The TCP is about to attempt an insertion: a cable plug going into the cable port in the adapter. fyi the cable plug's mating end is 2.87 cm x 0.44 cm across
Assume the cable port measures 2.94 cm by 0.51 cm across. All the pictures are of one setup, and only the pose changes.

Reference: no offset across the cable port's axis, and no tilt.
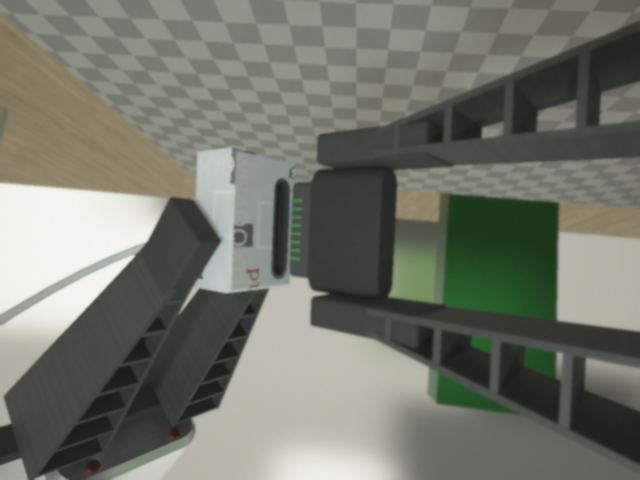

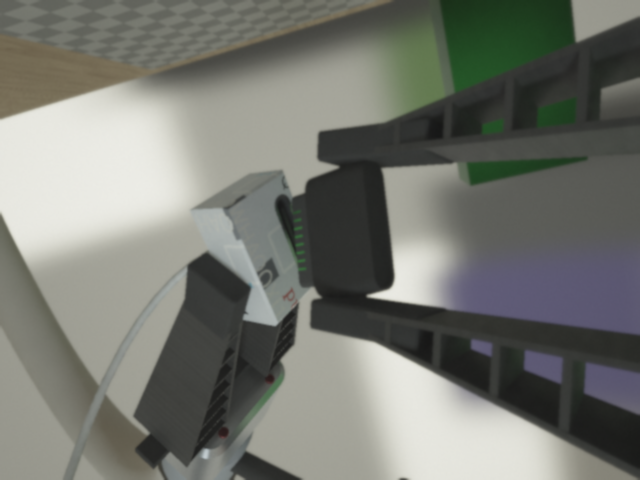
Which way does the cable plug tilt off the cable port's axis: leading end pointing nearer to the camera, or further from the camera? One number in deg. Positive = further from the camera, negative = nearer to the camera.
9
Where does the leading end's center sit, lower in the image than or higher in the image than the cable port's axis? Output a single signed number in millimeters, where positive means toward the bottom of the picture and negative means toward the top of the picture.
0
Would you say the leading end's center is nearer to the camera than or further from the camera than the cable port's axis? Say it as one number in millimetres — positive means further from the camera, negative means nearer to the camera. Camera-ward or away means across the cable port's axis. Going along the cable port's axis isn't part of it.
-2
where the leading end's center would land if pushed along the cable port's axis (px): (291, 241)
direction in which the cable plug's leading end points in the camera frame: [-0.67, 0.14, 0.73]

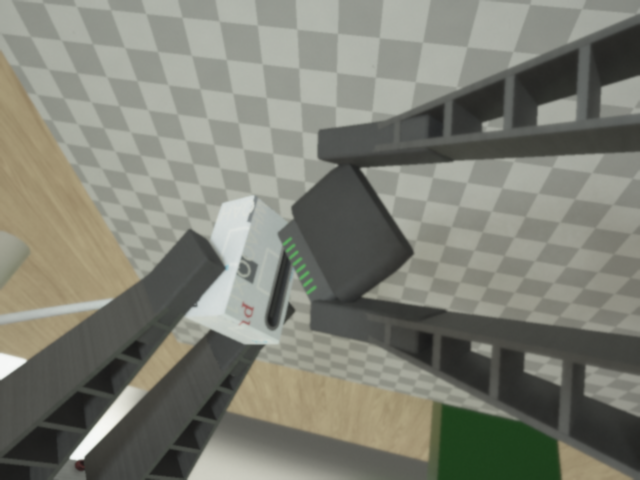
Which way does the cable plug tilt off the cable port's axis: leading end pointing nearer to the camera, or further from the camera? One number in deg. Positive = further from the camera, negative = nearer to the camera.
-7
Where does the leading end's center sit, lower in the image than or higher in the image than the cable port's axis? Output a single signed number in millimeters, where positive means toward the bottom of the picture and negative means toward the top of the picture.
-3
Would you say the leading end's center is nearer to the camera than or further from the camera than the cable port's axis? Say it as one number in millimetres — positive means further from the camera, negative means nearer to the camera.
-7
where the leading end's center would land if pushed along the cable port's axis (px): (265, 273)
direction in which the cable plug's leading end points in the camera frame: [-0.72, 0.59, 0.37]

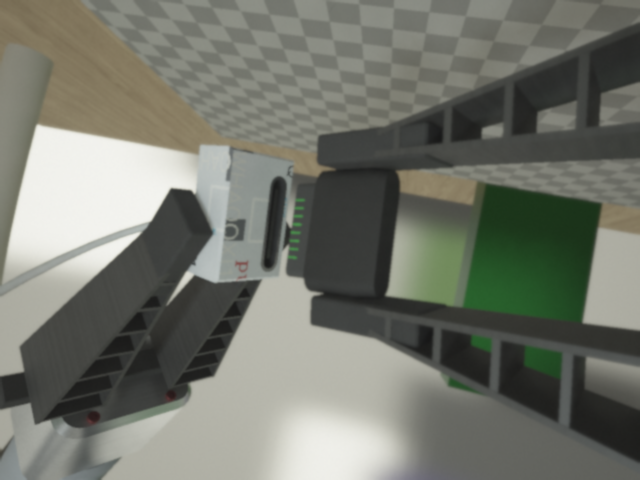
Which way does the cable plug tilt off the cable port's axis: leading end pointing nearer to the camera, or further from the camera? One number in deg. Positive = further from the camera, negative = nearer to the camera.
-3
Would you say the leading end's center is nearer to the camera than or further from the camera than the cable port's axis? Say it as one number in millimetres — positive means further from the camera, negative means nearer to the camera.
-2
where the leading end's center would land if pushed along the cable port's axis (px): (268, 223)
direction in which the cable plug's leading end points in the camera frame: [-0.80, -0.05, 0.60]

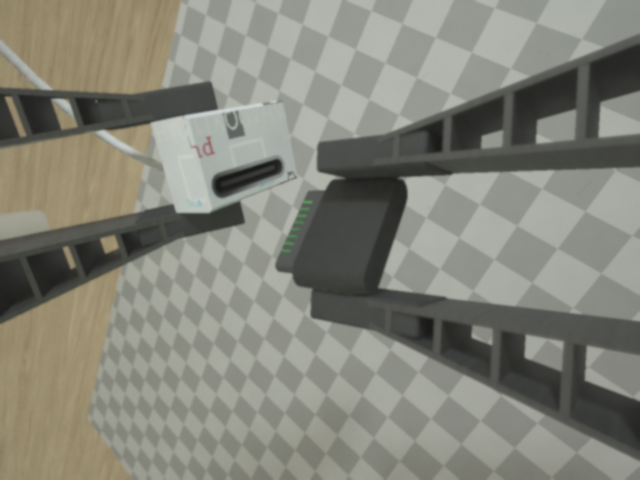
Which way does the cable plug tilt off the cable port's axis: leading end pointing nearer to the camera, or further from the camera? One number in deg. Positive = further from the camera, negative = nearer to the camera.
0
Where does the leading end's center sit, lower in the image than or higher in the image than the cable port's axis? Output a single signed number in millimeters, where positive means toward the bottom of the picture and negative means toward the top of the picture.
17
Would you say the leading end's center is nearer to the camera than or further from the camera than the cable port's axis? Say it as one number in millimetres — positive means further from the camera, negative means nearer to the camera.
6
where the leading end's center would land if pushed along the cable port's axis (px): (267, 228)
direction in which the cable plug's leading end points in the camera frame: [-0.80, -0.05, 0.60]

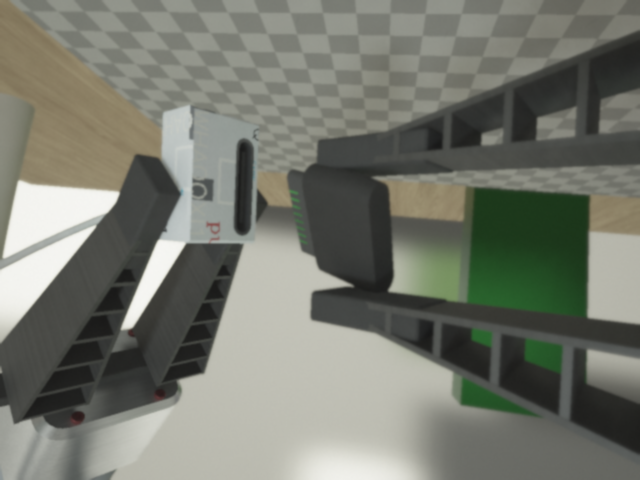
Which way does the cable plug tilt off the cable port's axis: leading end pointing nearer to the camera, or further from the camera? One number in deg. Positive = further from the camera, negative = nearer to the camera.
2
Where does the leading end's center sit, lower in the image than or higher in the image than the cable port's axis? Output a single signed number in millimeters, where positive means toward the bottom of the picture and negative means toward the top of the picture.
8
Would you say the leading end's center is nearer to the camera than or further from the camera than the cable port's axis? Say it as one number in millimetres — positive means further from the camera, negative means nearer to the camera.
4
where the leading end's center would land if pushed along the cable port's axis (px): (254, 212)
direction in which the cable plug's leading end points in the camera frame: [-0.72, -0.29, 0.63]
